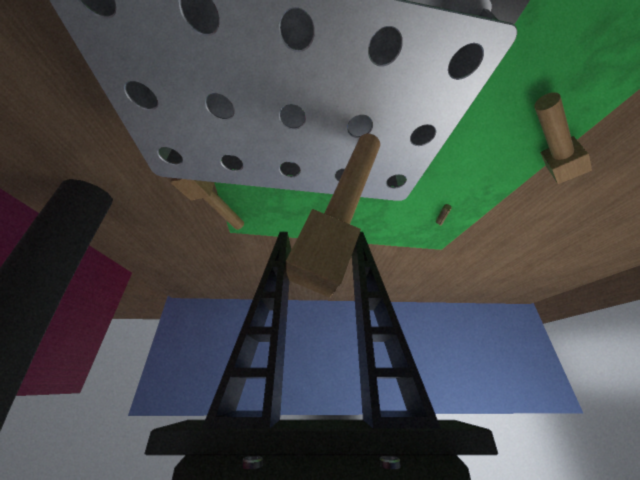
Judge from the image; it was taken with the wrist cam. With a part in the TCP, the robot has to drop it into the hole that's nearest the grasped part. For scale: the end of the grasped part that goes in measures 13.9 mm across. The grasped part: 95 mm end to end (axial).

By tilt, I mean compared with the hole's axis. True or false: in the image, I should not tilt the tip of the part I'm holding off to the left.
False
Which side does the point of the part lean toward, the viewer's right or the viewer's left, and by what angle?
The viewer's right, 21°
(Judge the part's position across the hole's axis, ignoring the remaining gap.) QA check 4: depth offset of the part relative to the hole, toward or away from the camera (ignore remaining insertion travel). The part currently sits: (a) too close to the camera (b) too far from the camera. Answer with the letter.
b
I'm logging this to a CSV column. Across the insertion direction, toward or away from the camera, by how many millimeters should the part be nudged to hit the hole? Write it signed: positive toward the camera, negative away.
7.9
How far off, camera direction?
7.9 mm too far from the camera.
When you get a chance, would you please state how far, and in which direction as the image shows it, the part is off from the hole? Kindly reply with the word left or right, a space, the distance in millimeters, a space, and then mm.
right 3.9 mm
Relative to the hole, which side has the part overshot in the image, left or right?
Right
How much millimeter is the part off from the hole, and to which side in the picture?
3.9 mm to the right
